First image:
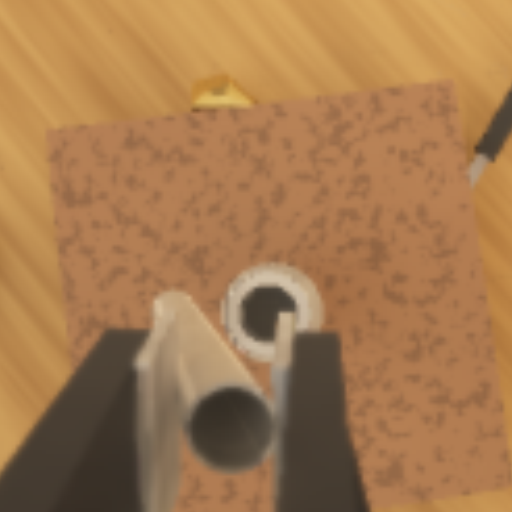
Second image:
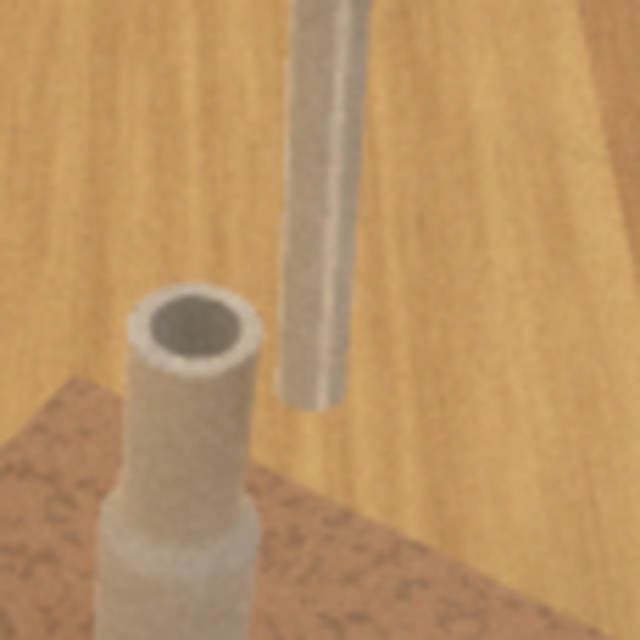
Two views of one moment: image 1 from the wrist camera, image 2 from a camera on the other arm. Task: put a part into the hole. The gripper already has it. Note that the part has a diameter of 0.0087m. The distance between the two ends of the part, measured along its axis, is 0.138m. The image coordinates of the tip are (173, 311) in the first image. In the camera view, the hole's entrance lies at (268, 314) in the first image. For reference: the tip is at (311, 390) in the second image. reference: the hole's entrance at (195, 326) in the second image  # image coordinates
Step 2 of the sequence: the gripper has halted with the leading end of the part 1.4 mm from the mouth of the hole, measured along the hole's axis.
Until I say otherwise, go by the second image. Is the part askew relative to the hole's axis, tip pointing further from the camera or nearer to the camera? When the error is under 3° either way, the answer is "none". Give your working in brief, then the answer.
If it were straight, the part would be seen about 47° from end-on
It's seen about 55° from end-on
Its back end leans 55 - 47 = 8° further from the camera, so its tip points nearer to the camera
=> nearer
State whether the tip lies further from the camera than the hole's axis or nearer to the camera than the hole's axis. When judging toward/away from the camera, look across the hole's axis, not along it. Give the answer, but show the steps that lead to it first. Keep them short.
Tip at (311, 390), hole at (195, 326)
Gap along the axis ≈ 1.4 mm
Pushed straight in, it lands at (310, 398)
Its miss has a component of 60.6 px nearer to the camera
Scale that way ≈ 5.44 px/mm
Offset = 60.6 / 5.44 = 11.1 mm
=> nearer
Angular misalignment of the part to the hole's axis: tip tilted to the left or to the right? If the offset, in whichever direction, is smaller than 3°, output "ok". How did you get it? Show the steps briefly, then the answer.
Tip at (311, 390)
30 mm back along its center line: (322, 170)
If it were straight, that would be at (340, 192)
The difference has a component of 19.3 px to the left
At about 8.91 px/mm, that's 19.3 / 8.91 = 2.2 mm
Its back end leans asin(2.2 / 30) = 4° that way, so its tip points to the right
=> right
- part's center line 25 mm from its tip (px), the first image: (178, 322)
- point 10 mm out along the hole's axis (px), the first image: (267, 314)
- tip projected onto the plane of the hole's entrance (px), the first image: (174, 311)
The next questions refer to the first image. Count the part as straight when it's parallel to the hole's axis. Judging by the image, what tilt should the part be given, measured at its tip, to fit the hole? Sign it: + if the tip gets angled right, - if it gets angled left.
8°
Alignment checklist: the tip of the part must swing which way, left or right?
right
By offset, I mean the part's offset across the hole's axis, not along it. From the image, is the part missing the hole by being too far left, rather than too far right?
Yes
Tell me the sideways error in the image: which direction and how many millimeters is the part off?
Left, 18.9 mm
